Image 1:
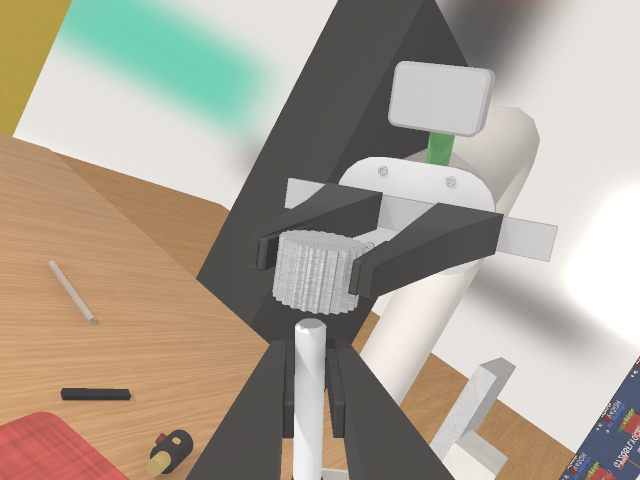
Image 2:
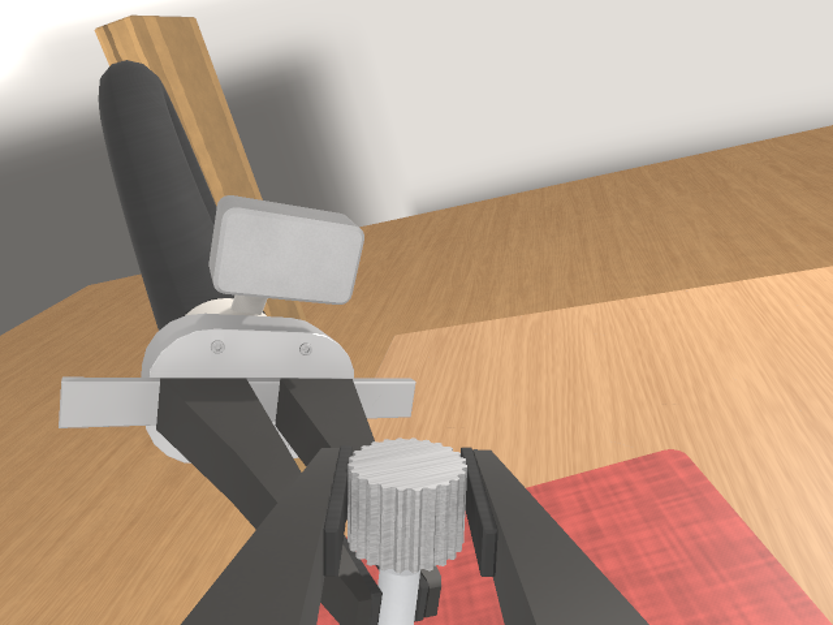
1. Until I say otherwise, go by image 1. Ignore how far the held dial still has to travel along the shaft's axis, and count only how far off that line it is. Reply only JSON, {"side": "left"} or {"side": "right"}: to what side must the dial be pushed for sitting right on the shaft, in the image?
{"side": "left"}
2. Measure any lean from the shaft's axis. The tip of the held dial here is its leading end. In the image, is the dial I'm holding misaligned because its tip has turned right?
No
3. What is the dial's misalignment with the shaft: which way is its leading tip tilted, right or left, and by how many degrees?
Left, 7 degrees
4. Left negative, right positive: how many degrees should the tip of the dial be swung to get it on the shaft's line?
7°
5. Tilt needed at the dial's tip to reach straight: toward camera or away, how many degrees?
Away, 3°
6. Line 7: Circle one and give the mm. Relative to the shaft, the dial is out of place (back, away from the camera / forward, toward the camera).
Back, away from the camera, 2.5 mm
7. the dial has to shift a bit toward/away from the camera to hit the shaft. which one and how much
toward, 2.5 mm
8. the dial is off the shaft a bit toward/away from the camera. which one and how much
away, 2.5 mm
